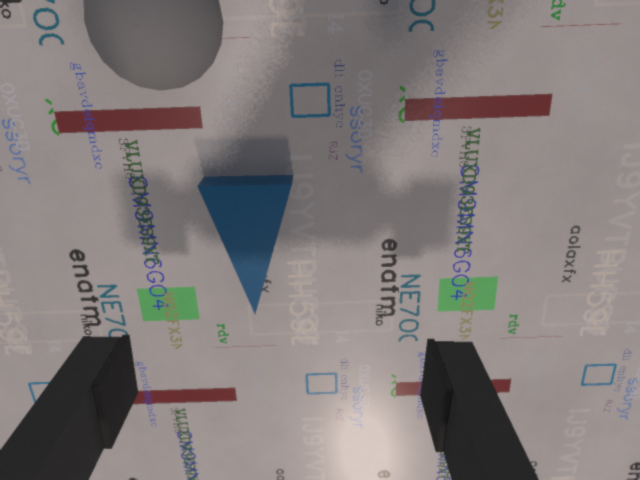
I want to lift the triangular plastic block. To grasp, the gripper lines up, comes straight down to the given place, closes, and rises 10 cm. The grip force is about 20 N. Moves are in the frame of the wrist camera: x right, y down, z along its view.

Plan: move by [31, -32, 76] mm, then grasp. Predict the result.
A finger hits the triangular plastic block on the way in.

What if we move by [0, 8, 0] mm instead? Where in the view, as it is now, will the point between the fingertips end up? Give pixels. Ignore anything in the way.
[279, 390]

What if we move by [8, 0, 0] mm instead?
[303, 365]
